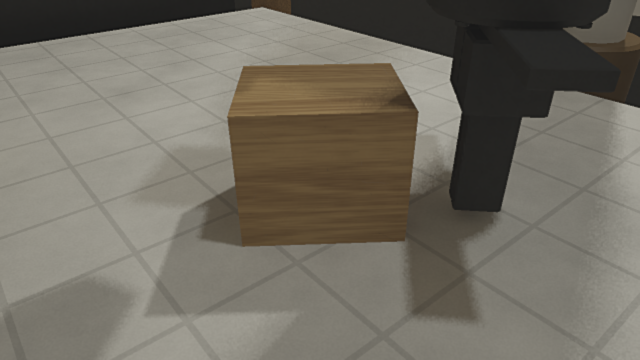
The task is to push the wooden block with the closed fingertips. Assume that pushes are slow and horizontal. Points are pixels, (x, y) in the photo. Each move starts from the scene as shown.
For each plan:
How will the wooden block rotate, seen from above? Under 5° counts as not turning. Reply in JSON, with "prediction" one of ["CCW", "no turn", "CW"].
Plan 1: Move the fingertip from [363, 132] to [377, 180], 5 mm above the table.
{"prediction": "CW"}
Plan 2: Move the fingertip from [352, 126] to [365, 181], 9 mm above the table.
{"prediction": "CW"}
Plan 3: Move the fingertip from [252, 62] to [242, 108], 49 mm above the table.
{"prediction": "CCW"}
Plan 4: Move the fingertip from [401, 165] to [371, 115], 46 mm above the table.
{"prediction": "CCW"}
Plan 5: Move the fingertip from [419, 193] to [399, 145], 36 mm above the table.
{"prediction": "CCW"}
